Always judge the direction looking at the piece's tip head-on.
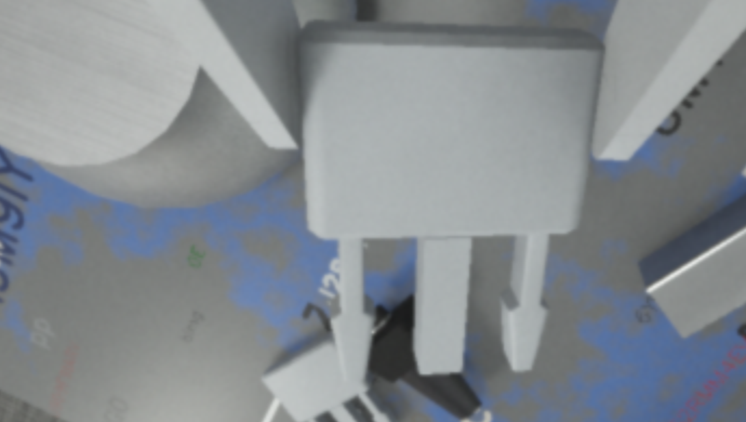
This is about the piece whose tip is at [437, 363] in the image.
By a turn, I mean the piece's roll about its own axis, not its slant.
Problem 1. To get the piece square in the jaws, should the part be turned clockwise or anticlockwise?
anticlockwise
